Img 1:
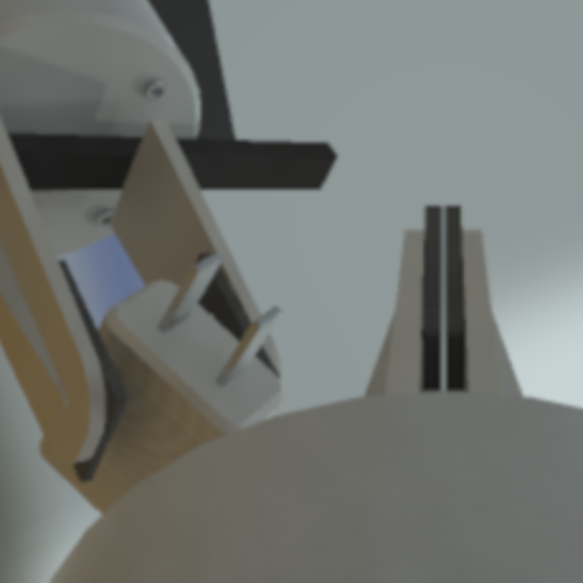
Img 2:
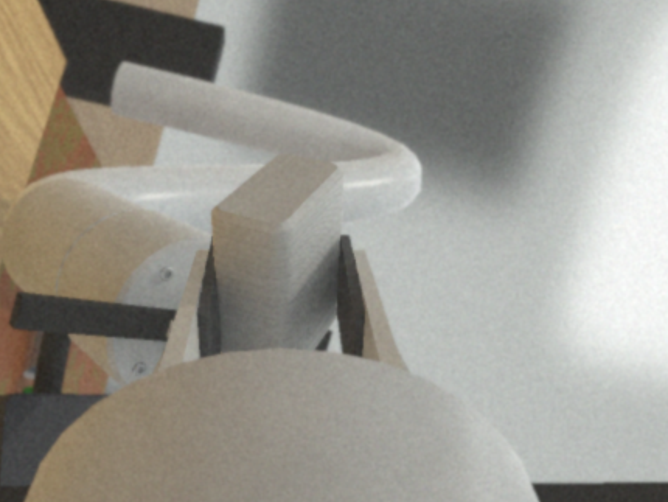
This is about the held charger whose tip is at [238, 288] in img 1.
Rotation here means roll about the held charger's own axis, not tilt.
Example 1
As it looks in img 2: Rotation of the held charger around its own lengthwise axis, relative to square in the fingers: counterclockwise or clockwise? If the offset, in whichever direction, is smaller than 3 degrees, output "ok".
clockwise
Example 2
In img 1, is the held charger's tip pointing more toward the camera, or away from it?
toward
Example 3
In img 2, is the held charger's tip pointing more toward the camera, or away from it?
away
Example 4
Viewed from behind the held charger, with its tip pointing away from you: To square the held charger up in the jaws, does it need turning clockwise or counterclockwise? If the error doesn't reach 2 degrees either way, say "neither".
counterclockwise
